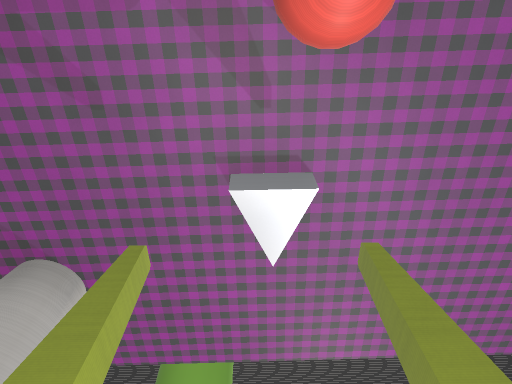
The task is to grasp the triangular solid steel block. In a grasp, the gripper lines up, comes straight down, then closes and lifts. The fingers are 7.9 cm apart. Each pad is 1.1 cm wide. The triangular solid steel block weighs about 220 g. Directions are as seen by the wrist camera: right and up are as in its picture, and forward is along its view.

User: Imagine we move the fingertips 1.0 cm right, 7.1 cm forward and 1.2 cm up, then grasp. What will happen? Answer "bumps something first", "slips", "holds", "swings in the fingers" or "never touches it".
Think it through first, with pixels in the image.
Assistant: Open fingertips: (204, 210) and (336, 209)
Their height above the table: 1.0 cm
Way in: clear.
The fingers overlap it by 1.2 cm from their tips.
Width at the pads: 3.5 cm
Once gripped, the pads press on it about 25° from head-on.
Weight: about 220 g
Center of mass: (272, 207), 0.2 cm horizontally from the middle of where it's gripped
The pads can hold that.
Answer: holds
